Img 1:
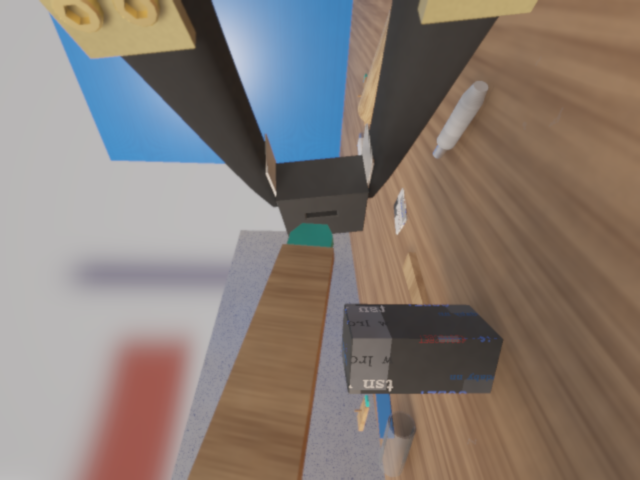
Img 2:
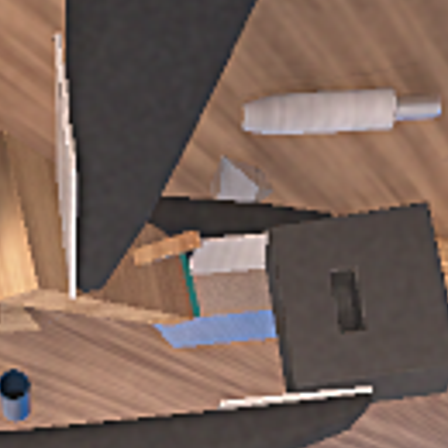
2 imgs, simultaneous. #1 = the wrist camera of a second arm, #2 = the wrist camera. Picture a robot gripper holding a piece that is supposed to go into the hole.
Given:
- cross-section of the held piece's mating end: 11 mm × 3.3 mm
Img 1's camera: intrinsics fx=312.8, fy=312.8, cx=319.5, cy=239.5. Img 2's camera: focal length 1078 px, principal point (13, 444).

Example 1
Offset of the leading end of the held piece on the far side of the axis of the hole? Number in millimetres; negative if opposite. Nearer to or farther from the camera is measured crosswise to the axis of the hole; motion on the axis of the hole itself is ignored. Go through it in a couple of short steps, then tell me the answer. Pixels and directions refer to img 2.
Img 2: tip at (189, 289), hole at (348, 299)
Img 1: tip at (315, 226), hole at (321, 215)
Let g be the gap along the axis, d the offset away from img 2's camera, and s the offset to the right in img 2
s ≈ -26.6 mm
In img 2 it looks -4.1 mm out along the axis: 0.4 g + 0.91 d + 0.15 s = -4.1
In img 1 it looks 2.9 mm out along the axis: 0.87 g + 0.12 d + 0.49 s = 2.9
Solving: g = 19.5 mm, d = -8.7 mm
Answer: -8.7
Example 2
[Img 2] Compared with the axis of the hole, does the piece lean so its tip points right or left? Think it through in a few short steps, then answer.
Tip at (189, 289)
50 mm back along its center line: (73, 245)
If it were straight, that would be at (176, 124)
The difference has a component of 89.1 px left
At about 8.17 px/mm, that's 89.1 / 8.17 = 10.9 mm
Its back end leans asin(10.9 / 50) = 13° that way, so its tip points right
Answer: Right
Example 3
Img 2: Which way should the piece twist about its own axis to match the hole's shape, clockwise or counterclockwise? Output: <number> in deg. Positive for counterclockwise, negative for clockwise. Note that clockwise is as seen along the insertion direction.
-3
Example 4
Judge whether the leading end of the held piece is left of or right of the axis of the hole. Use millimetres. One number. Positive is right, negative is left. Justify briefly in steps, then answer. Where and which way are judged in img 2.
Tip at (189, 289), hole at (348, 299)
Gap along the axis ≈ 19.5 mm
Pushed straight in, it lands at (192, 332)
Its miss has a component of 151.7 px left
Scale that way ≈ 5.7 px/mm
Offset = 151.7 / 5.7 = 26.6 mm
Answer: -26.6
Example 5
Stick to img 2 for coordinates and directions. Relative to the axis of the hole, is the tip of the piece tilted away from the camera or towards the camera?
Away
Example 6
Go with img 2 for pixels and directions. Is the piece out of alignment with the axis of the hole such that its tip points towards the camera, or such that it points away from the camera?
Away
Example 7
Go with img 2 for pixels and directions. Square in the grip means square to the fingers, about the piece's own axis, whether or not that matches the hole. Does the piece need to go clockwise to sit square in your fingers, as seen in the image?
Yes
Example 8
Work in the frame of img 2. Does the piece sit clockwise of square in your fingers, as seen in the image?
No
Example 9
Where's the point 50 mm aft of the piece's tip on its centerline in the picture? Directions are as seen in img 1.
(254, 449)
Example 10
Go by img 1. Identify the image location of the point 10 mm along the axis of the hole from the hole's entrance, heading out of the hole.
(324, 239)
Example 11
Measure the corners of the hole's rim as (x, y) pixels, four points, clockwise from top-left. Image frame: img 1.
(305, 213), (337, 210), (337, 216), (306, 219)
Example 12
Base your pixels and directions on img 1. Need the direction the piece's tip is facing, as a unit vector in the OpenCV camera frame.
[0.18, -0.73, 0.65]
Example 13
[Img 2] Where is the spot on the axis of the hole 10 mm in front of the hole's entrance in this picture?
(354, 276)
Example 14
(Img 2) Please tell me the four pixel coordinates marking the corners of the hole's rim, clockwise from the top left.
(331, 271), (353, 267), (365, 327), (342, 330)
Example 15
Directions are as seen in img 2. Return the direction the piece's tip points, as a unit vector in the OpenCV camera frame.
[0.43, -0.02, 0.90]
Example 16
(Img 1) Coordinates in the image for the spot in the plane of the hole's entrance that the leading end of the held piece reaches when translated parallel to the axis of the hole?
(310, 167)
